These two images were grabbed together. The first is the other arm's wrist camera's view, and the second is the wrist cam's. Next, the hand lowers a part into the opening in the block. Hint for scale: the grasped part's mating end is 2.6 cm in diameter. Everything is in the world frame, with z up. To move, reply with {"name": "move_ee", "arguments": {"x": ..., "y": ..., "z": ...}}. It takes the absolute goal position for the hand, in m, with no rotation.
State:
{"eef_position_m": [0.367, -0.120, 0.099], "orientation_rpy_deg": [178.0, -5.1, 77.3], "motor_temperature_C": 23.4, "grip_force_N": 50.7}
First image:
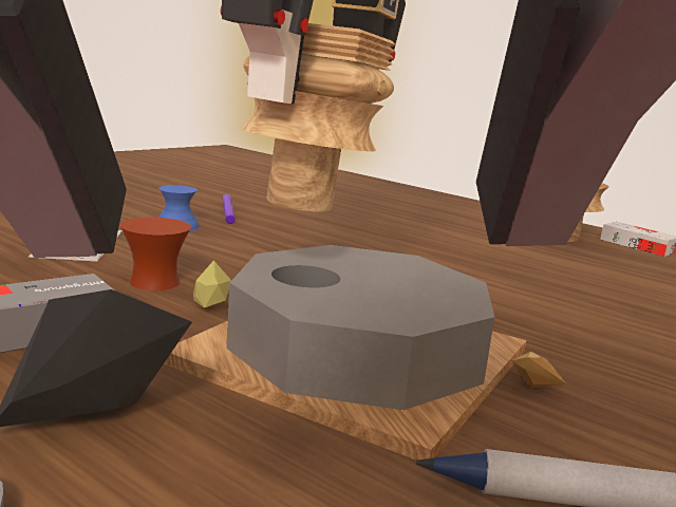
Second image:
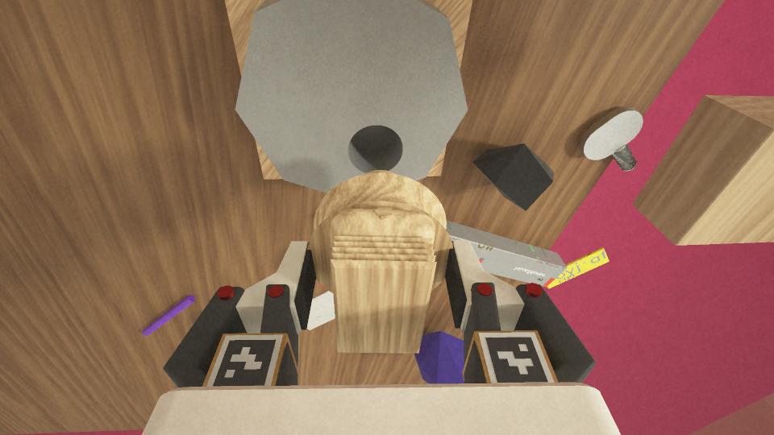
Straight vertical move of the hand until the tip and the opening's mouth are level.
{"name": "move_ee", "arguments": {"x": 0.367, "y": -0.120, "z": 0.071}}
